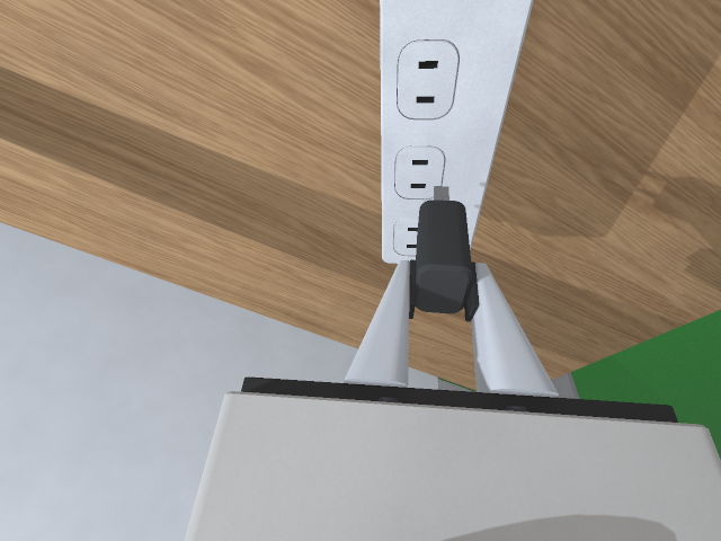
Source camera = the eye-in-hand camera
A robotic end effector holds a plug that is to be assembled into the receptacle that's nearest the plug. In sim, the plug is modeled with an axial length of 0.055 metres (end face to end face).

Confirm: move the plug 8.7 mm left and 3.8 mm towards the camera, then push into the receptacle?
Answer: No. Swing the plug's back end 2.4 degrees right, pivoting on its tip. Then make that move, and guide it straight in.
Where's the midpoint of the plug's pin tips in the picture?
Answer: (439, 199)
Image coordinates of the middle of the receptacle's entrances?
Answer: (419, 174)
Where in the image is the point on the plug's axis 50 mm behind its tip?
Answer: (441, 282)
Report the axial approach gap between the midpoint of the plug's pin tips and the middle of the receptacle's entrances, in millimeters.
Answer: 16.3 mm
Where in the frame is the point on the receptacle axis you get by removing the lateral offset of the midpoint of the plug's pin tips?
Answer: (419, 194)
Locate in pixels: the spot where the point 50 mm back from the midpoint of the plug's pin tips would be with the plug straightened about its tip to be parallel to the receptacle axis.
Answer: (447, 282)
